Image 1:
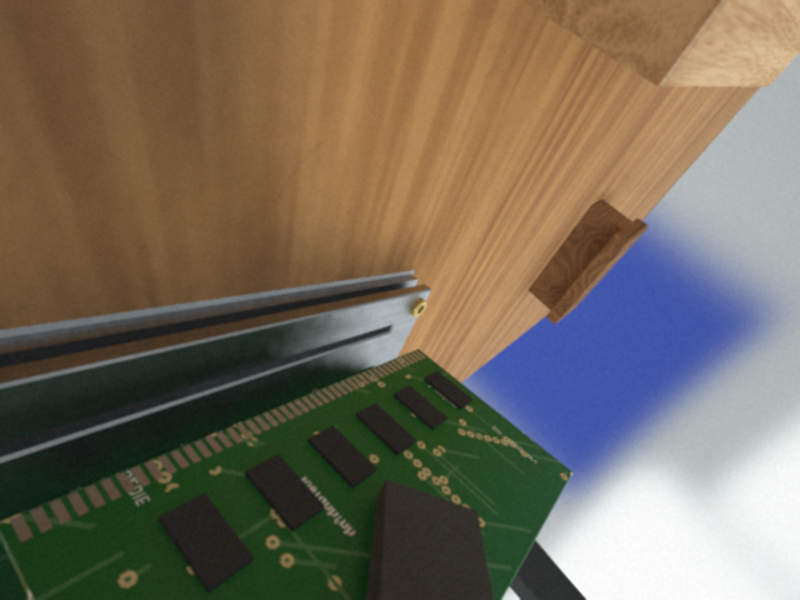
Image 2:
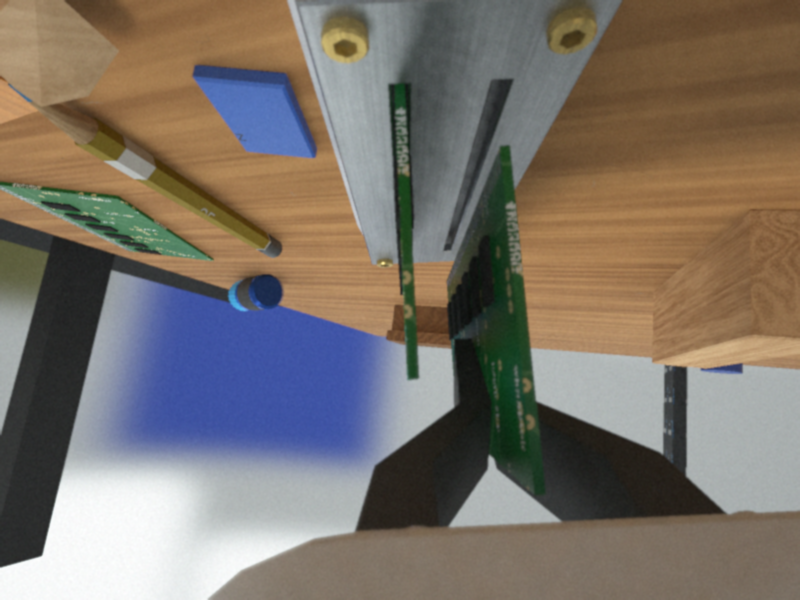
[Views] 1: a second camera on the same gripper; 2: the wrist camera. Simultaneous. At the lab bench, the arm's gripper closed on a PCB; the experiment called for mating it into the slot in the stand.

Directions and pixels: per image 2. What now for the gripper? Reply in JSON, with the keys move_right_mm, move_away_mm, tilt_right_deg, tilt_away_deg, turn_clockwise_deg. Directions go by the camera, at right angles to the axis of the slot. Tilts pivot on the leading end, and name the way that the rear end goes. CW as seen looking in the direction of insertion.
{"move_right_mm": 0.3, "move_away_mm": -0.3, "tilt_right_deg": 0, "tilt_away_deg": 0, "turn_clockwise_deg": 0}
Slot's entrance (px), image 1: (263, 369)
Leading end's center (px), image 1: (294, 401)
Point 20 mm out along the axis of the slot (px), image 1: (323, 431)
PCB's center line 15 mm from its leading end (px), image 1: (342, 450)
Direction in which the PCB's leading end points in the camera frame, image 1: [-0.73, -0.55, 0.40]
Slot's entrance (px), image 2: (463, 200)
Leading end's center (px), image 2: (465, 239)
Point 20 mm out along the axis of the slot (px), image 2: (469, 274)
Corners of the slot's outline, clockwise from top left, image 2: (491, 86), (508, 86), (451, 250), (444, 251)
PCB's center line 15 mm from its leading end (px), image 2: (470, 295)
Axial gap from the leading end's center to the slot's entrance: 10.6 mm
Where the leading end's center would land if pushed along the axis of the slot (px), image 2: (462, 201)
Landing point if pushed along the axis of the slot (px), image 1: (263, 370)
